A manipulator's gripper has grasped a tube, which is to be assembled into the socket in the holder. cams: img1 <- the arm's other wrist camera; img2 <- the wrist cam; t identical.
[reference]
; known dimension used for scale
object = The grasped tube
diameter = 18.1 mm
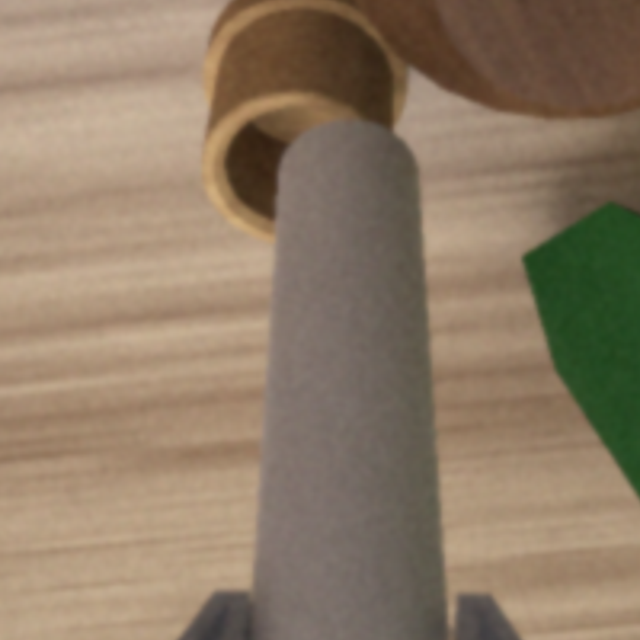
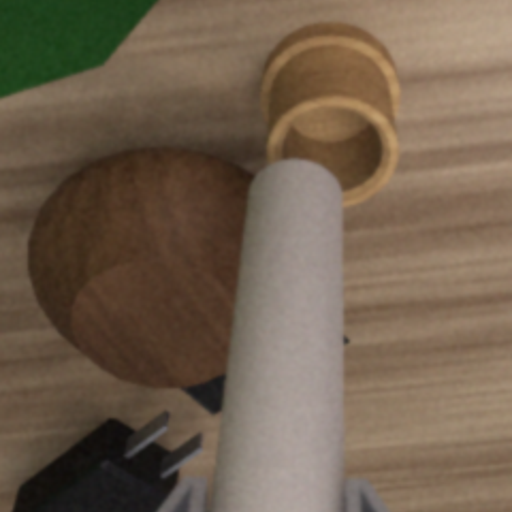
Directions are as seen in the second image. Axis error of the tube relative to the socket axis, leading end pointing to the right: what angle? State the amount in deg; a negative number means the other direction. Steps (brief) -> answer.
Leading end at [295, 198]
50 mm back along its center line: [284, 391]
If it were straight, that would be at [292, 389]
The difference has a component of 8.8 px to the left
At about 6.58 px/mm, that's 8.8 / 6.58 = 1.3 mm
Its rear end leans asin(1.3 / 50) = 1° that way, so its leading end points to the right
Answer: 1
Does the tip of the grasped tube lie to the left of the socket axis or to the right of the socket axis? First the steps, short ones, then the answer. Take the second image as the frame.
Leading end at [295, 198], socket at [332, 155]
Gap along the axis ≈ 7.5 mm
Pushed straight in, it lands at [295, 176]
Its miss has a component of 37.1 px to the left
Scale that way ≈ 5.05 px/mm
Offset = 37.1 / 5.05 = 7.3 mm
Answer: left
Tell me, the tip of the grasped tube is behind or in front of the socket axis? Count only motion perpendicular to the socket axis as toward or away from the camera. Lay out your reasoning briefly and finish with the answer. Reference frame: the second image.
The second image: leading end at [295, 198], socket at [332, 155]
The first image: leading end at [349, 178], socket at [297, 174]
Let g be the gap along the axis, d the offset away from the second image's camera, and s the offset to the right in the second image
s ≈ -7.4 mm
In the second image it looks 7.9 mm out along the axis: 0.54 g + 0.84 d + 0.03 s = 7.9
In the first image it looks -0.1 mm out along the axis: 0.6 g - 0.8 d + 0.11 s = -0.1
Solving: g = 7.6 mm, d = 4.8 mm
Answer: behind
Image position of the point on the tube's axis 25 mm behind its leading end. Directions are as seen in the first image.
[349, 305]
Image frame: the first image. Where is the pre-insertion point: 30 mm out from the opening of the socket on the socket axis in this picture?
[284, 324]
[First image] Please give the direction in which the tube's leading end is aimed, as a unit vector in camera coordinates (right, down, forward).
[-0.05, -0.61, 0.79]
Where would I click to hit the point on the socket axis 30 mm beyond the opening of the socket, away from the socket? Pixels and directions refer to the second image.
[336, 250]
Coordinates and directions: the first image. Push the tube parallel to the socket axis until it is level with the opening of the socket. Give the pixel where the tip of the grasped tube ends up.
[350, 144]
